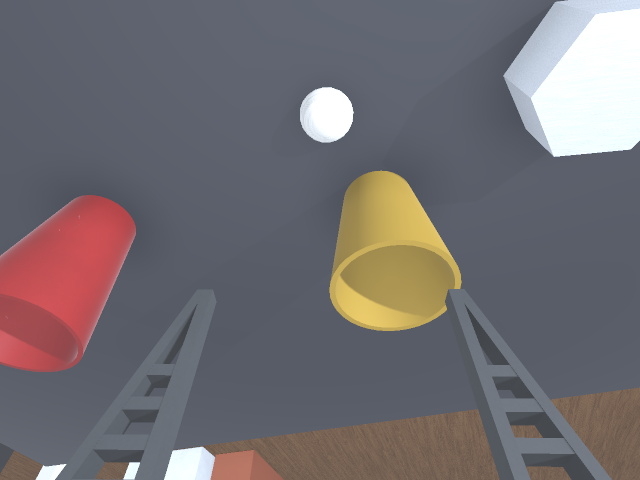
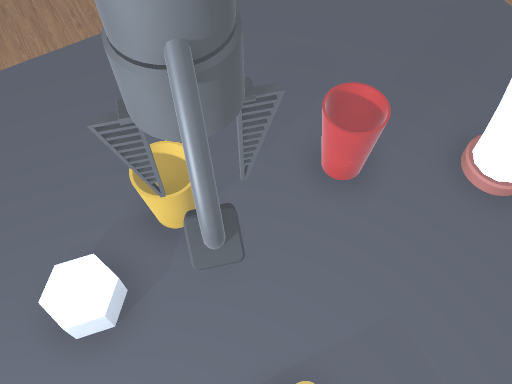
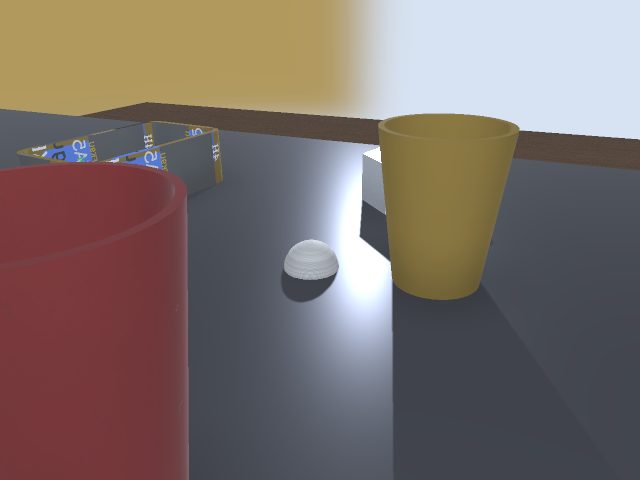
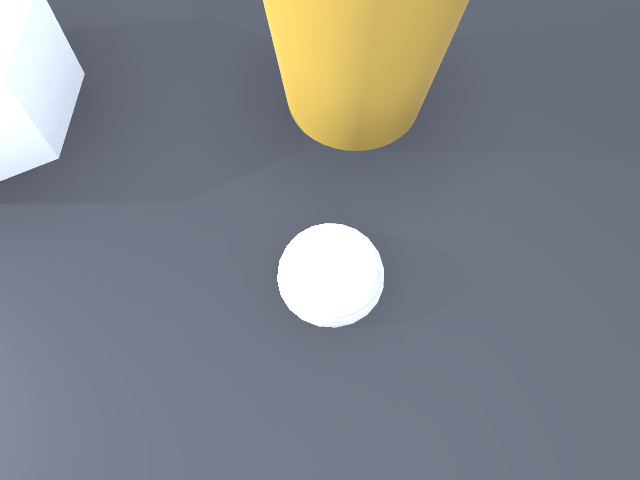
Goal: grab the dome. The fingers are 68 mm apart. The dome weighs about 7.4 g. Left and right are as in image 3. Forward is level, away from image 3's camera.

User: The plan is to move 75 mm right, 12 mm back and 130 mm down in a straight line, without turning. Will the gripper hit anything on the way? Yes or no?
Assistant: Yes
